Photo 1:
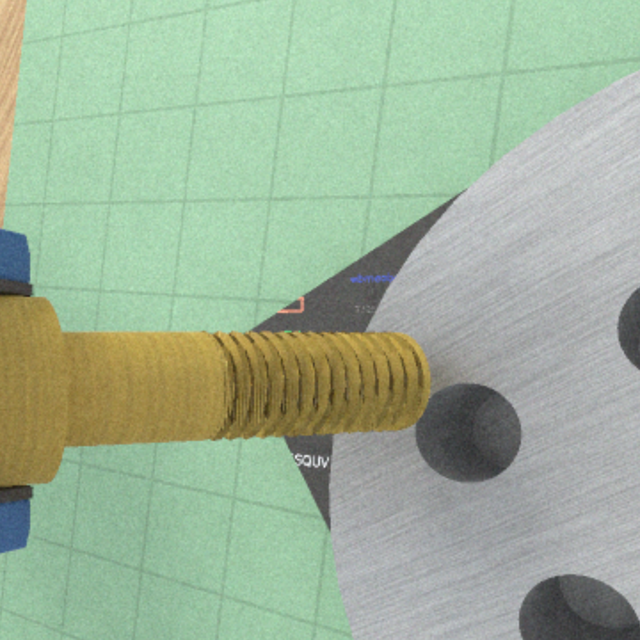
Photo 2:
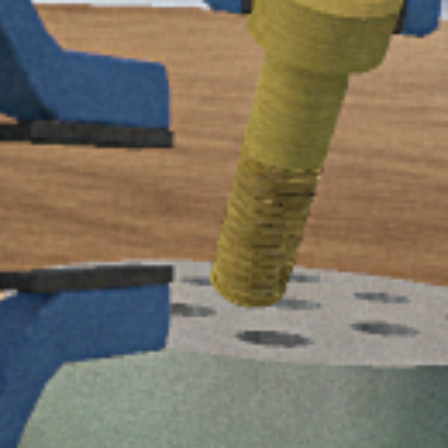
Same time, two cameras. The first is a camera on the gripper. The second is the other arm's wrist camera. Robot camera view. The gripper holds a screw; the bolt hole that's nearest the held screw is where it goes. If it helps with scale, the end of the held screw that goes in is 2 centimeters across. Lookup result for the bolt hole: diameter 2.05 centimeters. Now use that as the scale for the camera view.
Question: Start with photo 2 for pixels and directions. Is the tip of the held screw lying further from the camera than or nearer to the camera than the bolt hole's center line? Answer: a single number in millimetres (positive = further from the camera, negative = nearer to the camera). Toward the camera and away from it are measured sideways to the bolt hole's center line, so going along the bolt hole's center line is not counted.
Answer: -10.8

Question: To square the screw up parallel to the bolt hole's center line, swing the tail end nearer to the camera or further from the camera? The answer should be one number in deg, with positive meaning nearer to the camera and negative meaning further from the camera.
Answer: -32

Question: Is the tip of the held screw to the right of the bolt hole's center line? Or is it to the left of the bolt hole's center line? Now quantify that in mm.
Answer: Left, 8.1 mm

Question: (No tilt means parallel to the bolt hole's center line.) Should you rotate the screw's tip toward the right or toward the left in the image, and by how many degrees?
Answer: Toward the right, 9°

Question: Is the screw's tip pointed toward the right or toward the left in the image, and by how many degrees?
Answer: Toward the left, 9°
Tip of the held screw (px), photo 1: (398, 381)
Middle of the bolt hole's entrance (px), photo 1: (466, 432)
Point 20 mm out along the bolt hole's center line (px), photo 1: (439, 434)
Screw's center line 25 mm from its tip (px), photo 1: (287, 384)
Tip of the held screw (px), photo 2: (247, 283)
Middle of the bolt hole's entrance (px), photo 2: (274, 338)
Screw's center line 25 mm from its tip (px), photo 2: (268, 206)
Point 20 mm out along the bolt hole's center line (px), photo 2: (280, 263)
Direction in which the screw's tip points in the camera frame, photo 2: [-0.22, 0.77, 0.59]
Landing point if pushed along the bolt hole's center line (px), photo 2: (242, 344)
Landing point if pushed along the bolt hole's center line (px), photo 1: (421, 383)

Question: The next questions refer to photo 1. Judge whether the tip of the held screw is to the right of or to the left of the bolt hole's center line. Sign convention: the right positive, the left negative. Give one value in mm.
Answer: -8.8

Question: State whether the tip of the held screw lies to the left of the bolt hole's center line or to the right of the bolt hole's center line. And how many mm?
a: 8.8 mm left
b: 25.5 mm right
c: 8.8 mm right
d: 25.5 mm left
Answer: a
